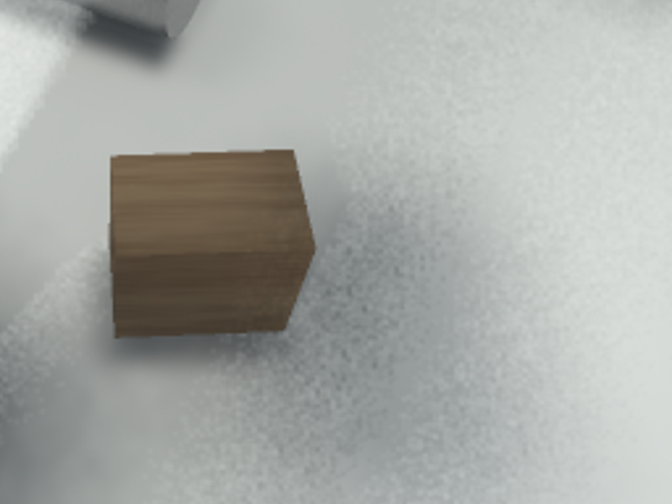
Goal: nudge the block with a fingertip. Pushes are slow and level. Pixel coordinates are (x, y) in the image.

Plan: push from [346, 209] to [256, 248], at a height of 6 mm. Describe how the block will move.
It slides along with almost no turn.
